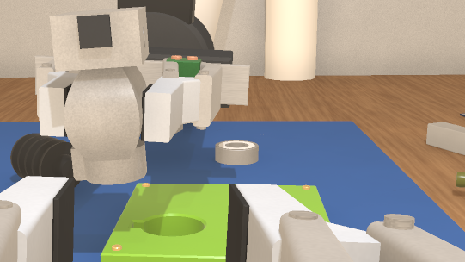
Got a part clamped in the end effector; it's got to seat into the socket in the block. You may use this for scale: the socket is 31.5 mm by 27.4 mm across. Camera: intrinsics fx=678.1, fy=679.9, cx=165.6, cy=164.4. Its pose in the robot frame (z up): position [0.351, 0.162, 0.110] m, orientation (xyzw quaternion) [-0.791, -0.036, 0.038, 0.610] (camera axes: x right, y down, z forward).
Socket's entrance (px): (172, 224)
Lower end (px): (116, 176)
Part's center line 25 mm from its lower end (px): (110, 116)
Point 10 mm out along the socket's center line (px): (172, 202)
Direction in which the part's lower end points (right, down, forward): [0.07, 0.97, 0.25]
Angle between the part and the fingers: 90°
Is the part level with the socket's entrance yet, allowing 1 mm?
No
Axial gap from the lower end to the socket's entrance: 24 mm
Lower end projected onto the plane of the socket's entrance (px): (118, 230)
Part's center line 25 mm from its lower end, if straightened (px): (114, 116)
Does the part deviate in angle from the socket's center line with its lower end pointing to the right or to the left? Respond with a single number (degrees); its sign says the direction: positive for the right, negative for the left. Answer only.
3
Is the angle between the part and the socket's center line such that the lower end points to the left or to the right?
Right
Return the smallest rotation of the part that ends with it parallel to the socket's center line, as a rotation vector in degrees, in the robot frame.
[0, 3, 0]
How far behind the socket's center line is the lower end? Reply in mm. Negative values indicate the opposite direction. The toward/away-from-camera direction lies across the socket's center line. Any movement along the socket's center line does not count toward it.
-6
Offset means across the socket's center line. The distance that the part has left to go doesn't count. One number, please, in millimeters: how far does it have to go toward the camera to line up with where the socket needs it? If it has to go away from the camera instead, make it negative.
-6 mm
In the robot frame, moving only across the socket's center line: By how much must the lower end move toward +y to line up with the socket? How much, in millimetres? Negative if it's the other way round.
9
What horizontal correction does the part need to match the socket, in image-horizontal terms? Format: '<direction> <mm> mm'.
right 23 mm
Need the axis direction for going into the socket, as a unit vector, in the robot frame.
[0.00, 0.00, -1.00]
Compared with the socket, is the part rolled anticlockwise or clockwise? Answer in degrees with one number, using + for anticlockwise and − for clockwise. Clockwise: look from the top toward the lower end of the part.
4
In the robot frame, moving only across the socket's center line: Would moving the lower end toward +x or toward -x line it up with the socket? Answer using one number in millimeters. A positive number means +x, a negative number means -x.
22
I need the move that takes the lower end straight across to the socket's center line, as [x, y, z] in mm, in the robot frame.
[22.4, 8.8, 0.0]
